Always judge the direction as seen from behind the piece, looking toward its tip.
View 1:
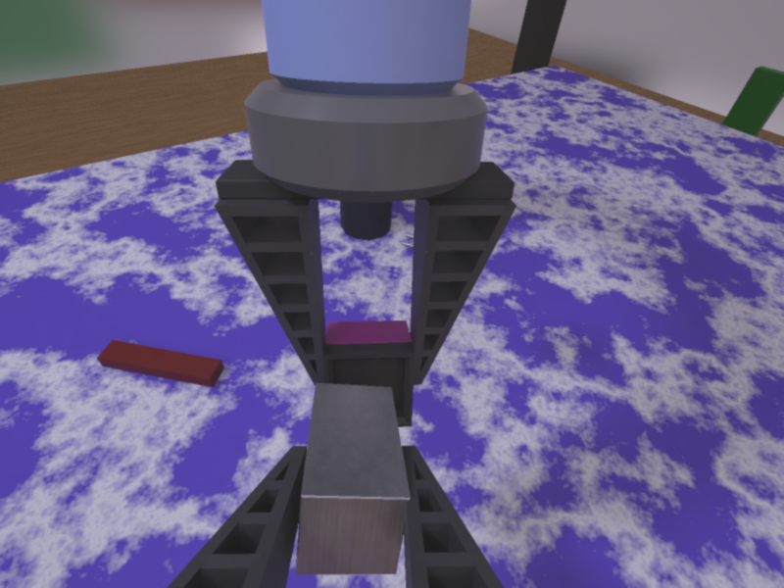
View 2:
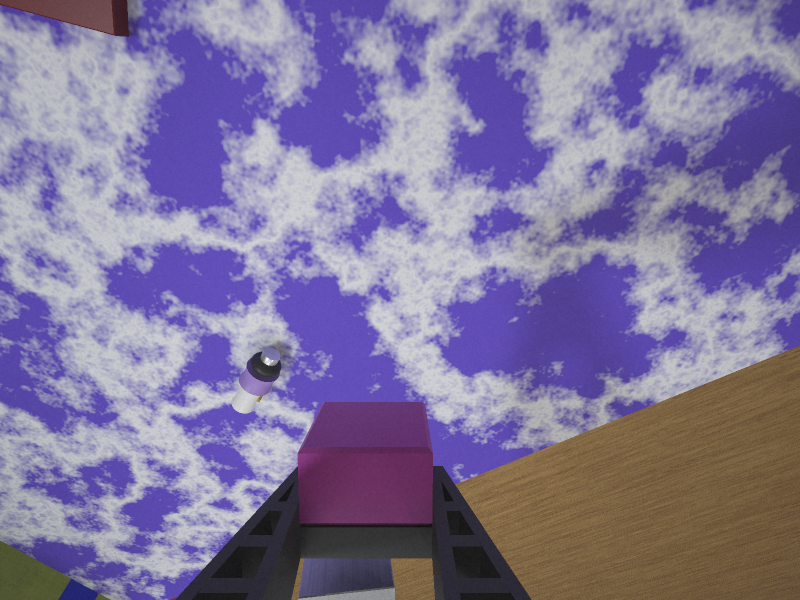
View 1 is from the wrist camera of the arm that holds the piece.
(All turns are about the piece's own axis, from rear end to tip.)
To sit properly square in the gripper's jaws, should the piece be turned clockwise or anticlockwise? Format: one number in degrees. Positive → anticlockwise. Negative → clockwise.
7
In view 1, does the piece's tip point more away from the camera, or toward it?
away
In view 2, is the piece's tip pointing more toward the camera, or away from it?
toward
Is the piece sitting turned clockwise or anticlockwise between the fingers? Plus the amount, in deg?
7° clockwise
